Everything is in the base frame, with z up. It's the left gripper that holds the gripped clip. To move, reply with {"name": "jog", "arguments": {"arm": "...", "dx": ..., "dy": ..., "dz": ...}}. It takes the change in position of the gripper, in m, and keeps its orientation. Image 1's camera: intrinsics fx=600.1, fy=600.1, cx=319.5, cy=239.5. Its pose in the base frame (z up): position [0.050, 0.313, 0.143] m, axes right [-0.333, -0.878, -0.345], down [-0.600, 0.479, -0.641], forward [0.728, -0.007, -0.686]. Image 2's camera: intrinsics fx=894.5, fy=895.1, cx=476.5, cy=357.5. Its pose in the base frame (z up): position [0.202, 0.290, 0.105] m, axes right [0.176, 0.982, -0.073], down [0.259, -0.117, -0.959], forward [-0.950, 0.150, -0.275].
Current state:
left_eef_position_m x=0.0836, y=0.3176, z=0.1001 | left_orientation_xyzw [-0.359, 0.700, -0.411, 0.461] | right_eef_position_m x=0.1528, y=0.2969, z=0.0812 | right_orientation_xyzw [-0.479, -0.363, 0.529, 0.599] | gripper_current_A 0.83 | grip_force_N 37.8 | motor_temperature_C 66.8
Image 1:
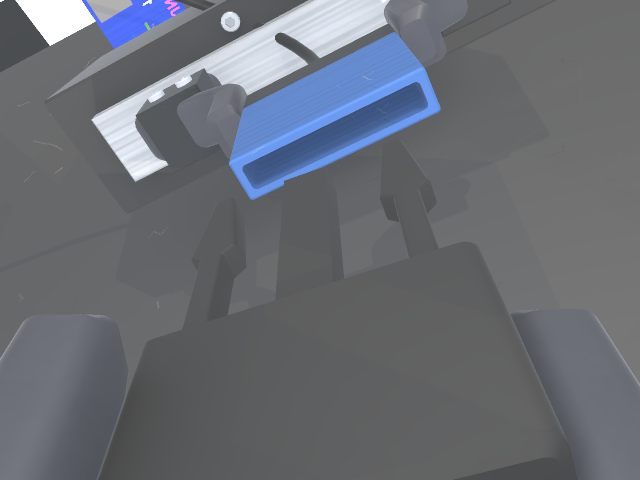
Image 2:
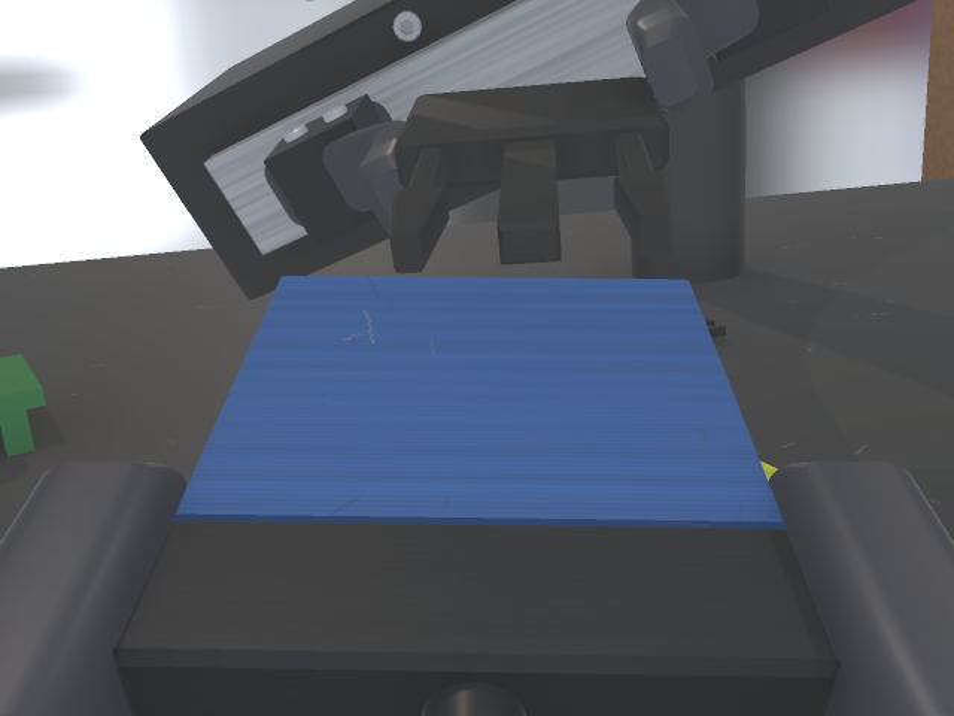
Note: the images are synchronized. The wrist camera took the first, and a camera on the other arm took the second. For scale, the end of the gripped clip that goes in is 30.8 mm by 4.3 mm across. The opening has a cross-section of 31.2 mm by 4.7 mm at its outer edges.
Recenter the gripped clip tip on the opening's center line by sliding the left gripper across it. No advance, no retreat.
{"name": "jog", "arguments": {"arm": "left", "dx": -0.0009, "dy": -0.0042, "dz": 0.0003}}

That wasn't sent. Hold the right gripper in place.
{"name": "jog", "arguments": {"arm": "right", "dx": 0.0000, "dy": 0.0000, "dz": 0.0000}}
